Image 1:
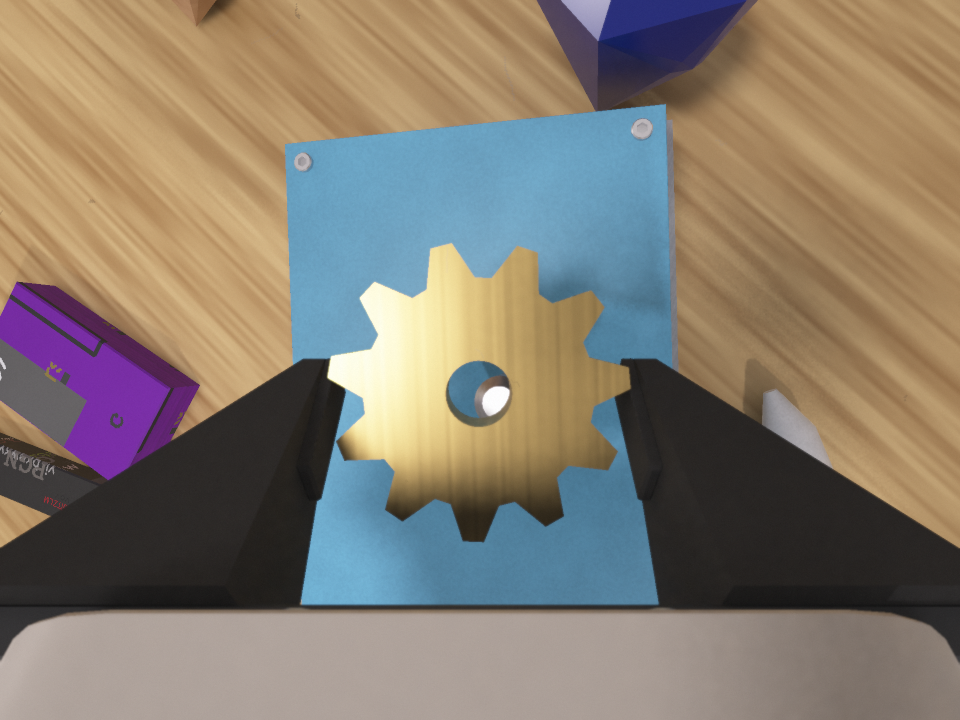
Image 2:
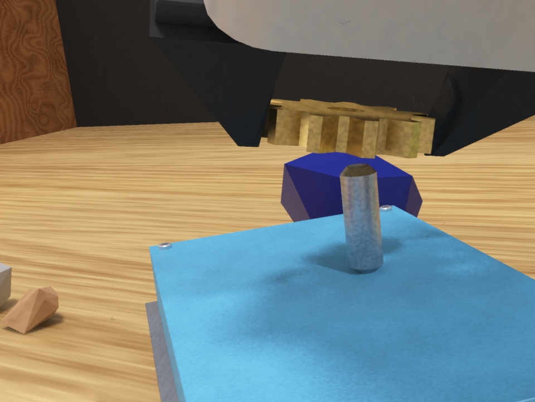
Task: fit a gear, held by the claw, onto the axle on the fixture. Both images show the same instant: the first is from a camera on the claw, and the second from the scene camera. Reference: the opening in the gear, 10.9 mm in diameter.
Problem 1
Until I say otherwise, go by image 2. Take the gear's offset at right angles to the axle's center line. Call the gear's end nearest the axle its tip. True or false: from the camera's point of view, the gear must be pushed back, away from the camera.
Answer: False

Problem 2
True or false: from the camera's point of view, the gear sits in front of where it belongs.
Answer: False

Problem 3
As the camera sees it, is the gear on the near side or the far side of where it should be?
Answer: the far side

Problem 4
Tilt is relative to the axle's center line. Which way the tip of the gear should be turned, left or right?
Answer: It should be turned to the right.

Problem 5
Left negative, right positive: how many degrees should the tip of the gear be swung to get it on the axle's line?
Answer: 11°

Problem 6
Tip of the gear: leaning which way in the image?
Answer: Left

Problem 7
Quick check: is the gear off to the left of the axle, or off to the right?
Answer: It's off to the left.

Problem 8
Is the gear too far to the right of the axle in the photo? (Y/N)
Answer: N
